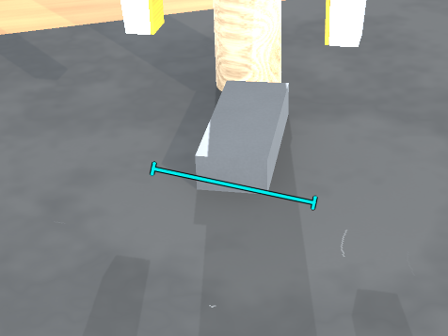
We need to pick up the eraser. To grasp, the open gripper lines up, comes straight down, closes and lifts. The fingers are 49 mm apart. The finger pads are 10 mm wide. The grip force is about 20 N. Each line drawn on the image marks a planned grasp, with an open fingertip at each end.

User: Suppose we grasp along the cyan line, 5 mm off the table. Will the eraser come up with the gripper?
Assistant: No
